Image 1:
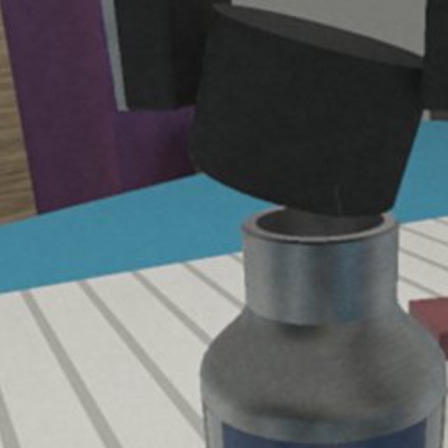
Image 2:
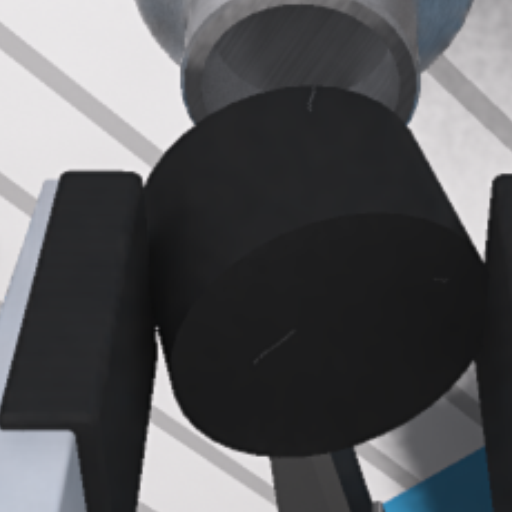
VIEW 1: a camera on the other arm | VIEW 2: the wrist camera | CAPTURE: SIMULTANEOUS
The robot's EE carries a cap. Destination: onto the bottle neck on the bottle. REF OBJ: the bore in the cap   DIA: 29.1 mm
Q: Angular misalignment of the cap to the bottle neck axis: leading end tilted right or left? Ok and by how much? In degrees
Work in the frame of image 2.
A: left, 16 degrees
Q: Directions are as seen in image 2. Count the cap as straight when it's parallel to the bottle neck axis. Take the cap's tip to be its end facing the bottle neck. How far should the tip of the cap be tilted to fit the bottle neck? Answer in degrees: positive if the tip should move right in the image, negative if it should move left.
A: +16°
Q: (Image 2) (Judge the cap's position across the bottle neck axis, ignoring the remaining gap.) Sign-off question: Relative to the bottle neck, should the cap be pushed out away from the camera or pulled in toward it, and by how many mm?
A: In toward the camera, 9.8 mm
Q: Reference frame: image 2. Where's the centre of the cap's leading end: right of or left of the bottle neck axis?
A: left
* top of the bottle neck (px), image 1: (319, 219)
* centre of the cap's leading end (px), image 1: (292, 176)
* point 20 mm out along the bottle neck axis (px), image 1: (317, 98)
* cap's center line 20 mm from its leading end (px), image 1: (324, 42)
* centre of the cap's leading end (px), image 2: (282, 207)
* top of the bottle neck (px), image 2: (300, 88)
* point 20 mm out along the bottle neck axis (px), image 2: (297, 203)
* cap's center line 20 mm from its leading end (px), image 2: (333, 335)
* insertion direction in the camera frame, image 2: [-0.01, -0.57, 0.82]
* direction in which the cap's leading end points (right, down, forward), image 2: [-0.28, -0.56, 0.78]
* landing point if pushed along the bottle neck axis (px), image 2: (285, 155)
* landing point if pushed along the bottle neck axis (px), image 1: (294, 234)
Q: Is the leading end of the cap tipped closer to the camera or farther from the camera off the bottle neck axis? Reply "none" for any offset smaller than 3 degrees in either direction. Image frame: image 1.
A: farther
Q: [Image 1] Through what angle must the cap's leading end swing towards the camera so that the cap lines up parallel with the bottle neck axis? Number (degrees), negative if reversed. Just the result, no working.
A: 5
